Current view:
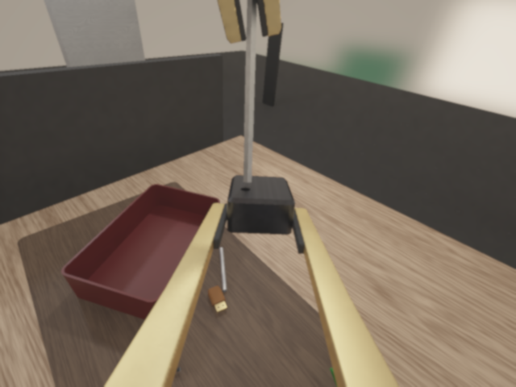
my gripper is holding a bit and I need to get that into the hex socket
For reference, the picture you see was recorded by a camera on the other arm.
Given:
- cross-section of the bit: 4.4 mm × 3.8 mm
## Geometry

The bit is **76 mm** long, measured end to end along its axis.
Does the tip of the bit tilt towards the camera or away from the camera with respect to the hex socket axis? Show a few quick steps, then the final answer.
If it were straight, the bit would be seen about 70° from end-on
It's seen about 77° from end-on
Its rear end leans 77 - 70 = 7° away from the camera, so its tip points towards the camera
Final answer: Towards

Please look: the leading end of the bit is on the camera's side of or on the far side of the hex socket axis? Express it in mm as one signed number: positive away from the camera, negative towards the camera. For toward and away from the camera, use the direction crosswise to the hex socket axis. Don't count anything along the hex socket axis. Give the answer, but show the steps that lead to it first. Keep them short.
Tip at (247, 182), hex socket at (245, 189)
Gap along the axis ≈ 1.9 mm
Pushed straight in, it lands at (247, 186)
Its miss has a component of 3.3 px away from the camera
Scale that way ≈ 0.81 px/mm
Offset = 3.3 / 0.81 = 4.1 mm
Final answer: 4.1

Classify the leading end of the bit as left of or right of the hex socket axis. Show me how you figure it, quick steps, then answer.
Tip at (247, 182), hex socket at (245, 189)
Gap along the axis ≈ 1.9 mm
Pushed straight in, it lands at (247, 186)
Its miss has a component of 1.7 px right
Scale that way ≈ 2.19 px/mm
Offset = 1.7 / 2.19 = 0.8 mm
Final answer: Right

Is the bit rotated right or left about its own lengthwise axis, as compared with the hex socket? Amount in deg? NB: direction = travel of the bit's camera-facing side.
Unclear from this view: somewhere between 10° left and 39° right. I'd look again from closer, or from another side.

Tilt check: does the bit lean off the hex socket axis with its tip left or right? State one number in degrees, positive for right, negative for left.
1

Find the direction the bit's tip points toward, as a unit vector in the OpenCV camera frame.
[-0.04, 0.96, 0.27]

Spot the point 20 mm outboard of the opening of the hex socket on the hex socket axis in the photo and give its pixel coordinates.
(247, 145)
